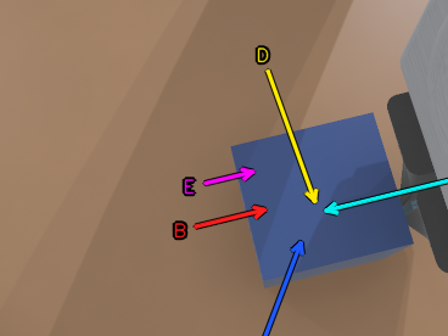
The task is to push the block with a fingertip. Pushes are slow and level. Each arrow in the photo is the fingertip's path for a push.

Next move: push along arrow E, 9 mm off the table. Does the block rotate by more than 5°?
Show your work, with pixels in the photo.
The push goes from (205, 183) to (252, 171).
In the photo, it goes mostly right.
The center of mass is at (314, 207). Projected to the push's height, it's at (311, 214).
The push's line passes above the center of mass.
Pushing right, above the center of mass, turns it clockwise.
Answer: Yes.
